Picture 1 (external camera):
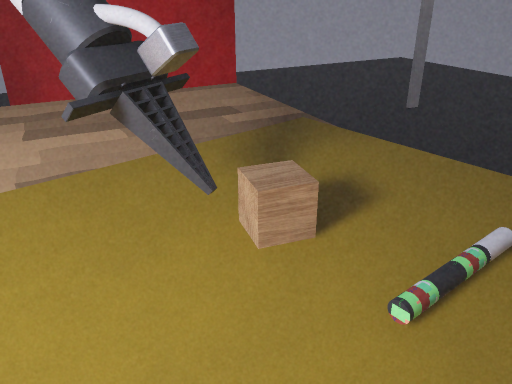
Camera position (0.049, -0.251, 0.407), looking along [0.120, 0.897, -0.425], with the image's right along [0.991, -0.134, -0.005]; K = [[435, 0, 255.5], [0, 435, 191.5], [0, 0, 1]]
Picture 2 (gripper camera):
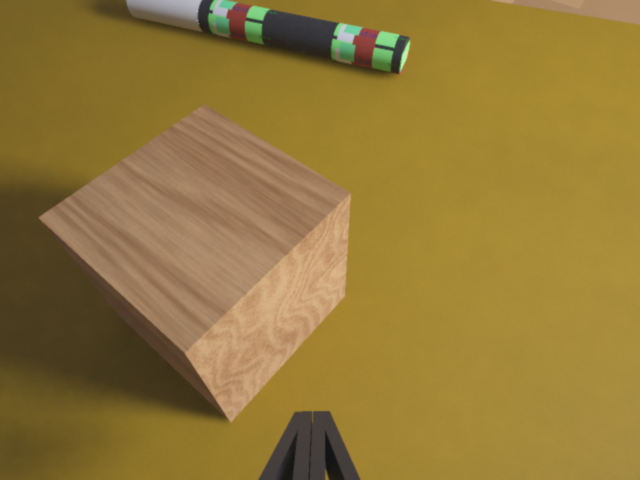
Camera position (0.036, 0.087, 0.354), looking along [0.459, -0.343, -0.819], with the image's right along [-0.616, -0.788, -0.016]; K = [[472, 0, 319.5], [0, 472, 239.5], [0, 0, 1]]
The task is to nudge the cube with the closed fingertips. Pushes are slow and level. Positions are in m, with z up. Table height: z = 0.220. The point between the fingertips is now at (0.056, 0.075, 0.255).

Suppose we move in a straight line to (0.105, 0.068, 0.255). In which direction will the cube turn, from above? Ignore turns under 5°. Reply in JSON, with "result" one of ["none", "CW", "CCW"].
{"result": "none"}
